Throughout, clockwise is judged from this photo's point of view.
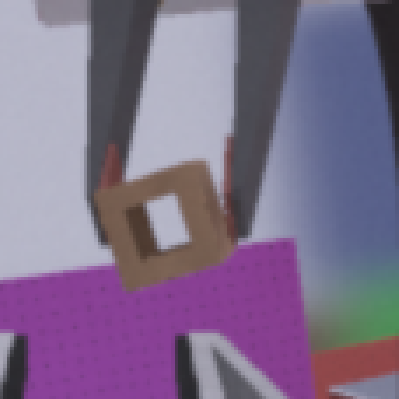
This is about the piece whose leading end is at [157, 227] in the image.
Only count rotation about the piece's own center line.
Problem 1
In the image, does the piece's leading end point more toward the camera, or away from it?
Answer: toward
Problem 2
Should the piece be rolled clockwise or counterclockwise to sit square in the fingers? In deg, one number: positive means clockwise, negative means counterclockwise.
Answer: 15
